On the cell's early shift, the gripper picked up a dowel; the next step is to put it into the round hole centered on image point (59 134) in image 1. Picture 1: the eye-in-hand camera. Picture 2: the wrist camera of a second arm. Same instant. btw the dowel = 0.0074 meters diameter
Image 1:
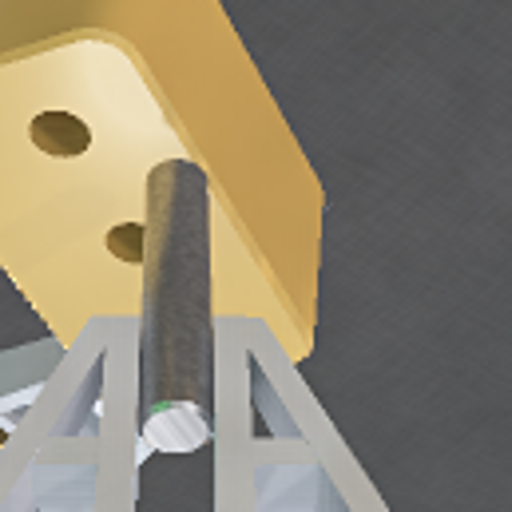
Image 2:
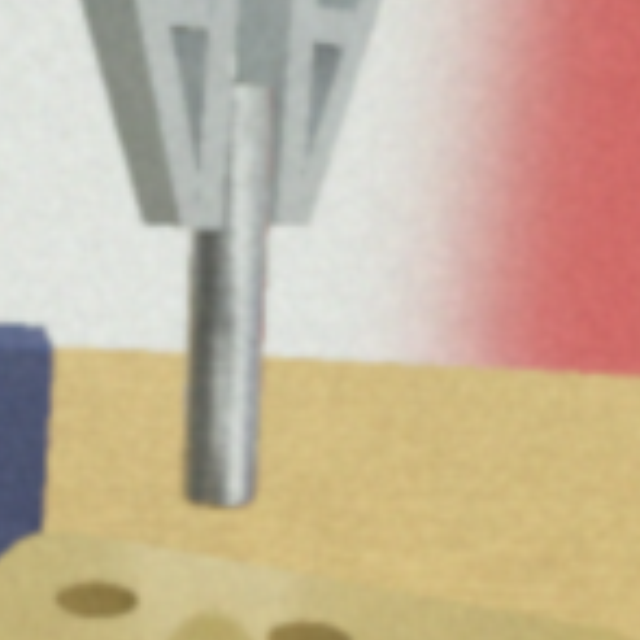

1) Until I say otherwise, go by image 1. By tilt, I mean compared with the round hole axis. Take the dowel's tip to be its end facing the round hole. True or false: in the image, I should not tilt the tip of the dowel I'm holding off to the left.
True
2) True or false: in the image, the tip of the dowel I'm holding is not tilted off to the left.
False
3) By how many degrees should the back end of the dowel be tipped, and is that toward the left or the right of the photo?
5°, toward the left.
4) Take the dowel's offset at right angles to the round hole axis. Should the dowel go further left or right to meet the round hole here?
left
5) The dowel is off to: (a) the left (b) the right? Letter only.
b
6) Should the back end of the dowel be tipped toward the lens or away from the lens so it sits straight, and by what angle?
Away from the lens, 8°
